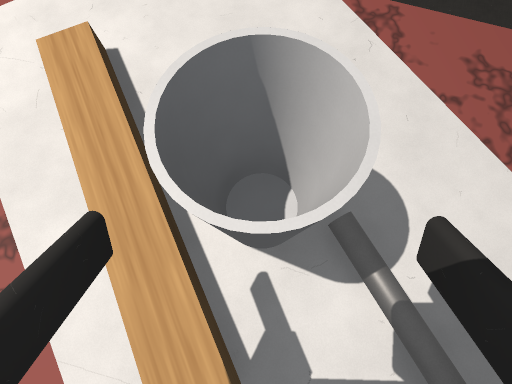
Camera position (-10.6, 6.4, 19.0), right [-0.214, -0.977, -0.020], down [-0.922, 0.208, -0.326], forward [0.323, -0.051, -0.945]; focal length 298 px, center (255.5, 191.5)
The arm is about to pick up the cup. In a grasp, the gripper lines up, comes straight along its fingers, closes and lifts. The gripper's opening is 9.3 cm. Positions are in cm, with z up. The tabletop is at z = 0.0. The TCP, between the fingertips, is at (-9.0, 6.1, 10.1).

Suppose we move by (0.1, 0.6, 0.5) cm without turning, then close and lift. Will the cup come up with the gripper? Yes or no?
No
